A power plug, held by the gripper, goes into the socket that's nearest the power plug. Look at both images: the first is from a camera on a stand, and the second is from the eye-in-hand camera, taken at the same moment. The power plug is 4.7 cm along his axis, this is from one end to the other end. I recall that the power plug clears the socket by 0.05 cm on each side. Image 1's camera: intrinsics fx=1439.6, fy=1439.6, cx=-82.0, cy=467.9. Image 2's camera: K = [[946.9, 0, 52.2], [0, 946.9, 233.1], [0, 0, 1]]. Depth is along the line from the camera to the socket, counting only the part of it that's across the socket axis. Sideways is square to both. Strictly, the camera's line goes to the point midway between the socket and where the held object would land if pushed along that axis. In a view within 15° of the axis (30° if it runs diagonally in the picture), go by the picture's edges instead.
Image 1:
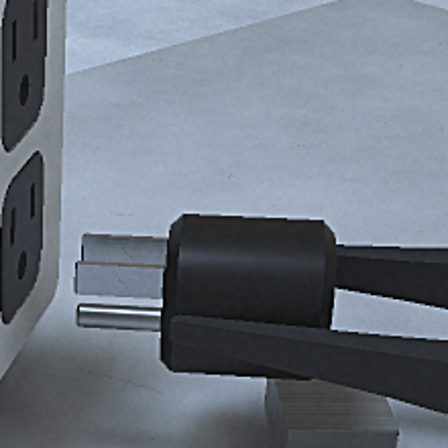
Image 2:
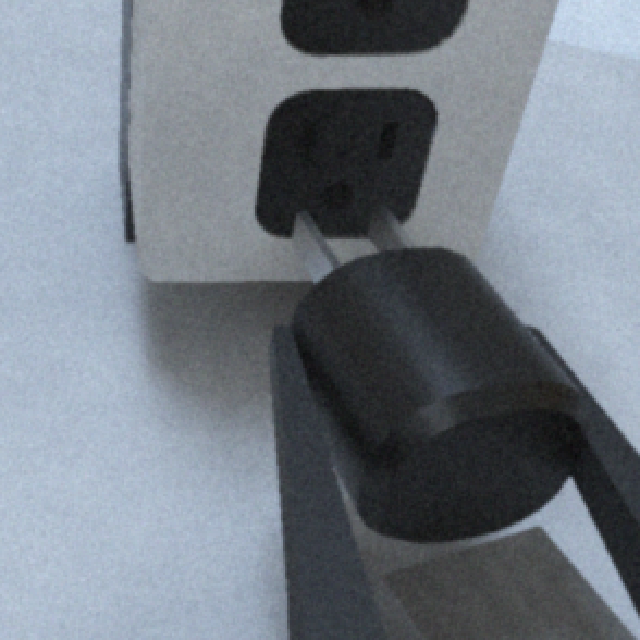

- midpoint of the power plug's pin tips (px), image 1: [77, 287]
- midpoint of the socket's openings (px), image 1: [22, 238]
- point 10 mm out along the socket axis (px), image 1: [71, 244]
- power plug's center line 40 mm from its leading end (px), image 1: [289, 299]
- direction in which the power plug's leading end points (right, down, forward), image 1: [-0.98, -0.08, 0.18]
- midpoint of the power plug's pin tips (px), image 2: [331, 248]
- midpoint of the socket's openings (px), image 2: [343, 168]
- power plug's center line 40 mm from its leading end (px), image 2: [453, 436]
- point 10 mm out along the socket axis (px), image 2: [357, 202]
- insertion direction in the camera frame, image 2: [0.01, -0.61, 0.80]
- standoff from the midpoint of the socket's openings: 12.5 mm
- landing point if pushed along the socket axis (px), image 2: [314, 203]
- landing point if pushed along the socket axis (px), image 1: [16, 278]
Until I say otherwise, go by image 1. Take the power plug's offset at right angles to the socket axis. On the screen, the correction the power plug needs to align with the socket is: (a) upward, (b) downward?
(a) upward
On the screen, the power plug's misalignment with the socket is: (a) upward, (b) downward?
(b) downward
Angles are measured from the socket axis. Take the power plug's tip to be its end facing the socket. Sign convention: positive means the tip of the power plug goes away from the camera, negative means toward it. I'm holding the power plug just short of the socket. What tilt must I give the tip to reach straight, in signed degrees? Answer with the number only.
8.5
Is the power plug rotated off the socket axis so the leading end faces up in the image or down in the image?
down
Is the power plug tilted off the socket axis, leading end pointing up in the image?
no
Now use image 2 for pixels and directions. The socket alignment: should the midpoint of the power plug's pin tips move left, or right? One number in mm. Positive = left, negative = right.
-6.3
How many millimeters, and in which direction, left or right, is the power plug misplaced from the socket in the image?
6.3 mm, left
